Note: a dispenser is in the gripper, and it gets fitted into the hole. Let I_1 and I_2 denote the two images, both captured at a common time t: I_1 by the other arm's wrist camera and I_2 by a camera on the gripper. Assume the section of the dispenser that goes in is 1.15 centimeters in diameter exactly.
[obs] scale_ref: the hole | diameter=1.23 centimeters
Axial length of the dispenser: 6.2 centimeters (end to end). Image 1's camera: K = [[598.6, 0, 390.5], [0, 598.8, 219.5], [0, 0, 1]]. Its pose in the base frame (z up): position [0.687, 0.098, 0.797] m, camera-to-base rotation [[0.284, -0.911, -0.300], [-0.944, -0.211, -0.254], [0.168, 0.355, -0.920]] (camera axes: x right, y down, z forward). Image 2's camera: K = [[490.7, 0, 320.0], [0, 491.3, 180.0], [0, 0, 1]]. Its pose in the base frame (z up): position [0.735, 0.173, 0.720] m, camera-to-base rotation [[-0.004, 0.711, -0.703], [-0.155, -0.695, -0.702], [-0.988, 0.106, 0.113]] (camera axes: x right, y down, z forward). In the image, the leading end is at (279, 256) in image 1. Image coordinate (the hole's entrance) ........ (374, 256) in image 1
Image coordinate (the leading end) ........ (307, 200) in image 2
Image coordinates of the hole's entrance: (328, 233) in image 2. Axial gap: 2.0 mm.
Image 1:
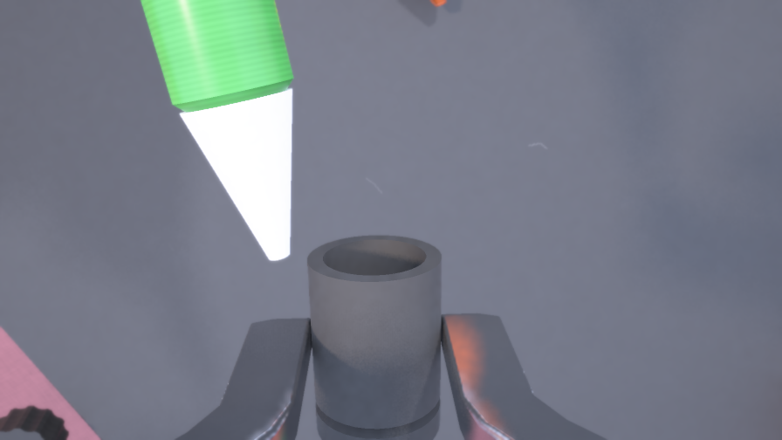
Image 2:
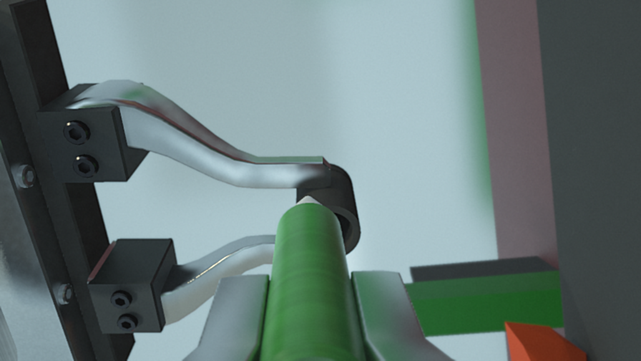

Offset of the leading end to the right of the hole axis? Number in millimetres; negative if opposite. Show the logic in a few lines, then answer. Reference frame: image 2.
Leading end at (307, 200), hole at (328, 233)
Gap along the axis ≈ 2.0 mm
Pushed straight in, it lands at (307, 196)
Its miss has a component of 18.4 px to the left
Scale that way ≈ 4.24 px/mm
Offset = 18.4 / 4.24 = 4.3 mm
Final answer: -4.3
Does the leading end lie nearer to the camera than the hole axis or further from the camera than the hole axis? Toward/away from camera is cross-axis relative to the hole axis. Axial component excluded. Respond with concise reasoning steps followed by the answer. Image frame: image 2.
Image 2: leading end at (307, 200), hole at (328, 233)
Image 1: leading end at (279, 256), hole at (374, 256)
Let g be the gap along the axis, d the offset away from image 2's camera, and s the offset to the right in image 2
s ≈ -4.3 mm
In image 2 it looks -7.8 mm out along the axis: 0.56 g + 0.83 d + 0.03 s = -7.8
In image 1 it looks 0.3 mm out along the axis: 0.94 g + 0.01 d + 0.34 s = 0.3
Solving: g = 2.0 mm, d = -10.6 mm
Final answer: Nearer
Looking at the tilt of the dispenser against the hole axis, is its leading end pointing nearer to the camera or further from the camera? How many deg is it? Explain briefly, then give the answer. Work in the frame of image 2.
If it were straight, the dispenser would be seen about 30° from end-on
It's seen about 20° from end-on
Its tail end leans 30 - 20 = 10° nearer to the camera, so its leading end points further from the camera
Final answer: Further, 10°
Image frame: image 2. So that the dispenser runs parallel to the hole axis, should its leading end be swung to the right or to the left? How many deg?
Right, 1°
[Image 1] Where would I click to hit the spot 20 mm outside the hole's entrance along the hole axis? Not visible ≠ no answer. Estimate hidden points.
(370, 84)
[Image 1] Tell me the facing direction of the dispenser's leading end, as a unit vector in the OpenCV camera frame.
[0.20, 0.94, 0.28]
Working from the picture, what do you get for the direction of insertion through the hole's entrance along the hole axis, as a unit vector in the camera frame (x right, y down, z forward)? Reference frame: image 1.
[0.01, 0.96, 0.29]
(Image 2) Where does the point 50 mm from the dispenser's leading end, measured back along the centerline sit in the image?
(311, 330)
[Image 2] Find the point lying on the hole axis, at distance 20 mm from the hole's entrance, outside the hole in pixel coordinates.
(332, 289)
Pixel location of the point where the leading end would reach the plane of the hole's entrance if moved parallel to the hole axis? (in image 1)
(280, 272)
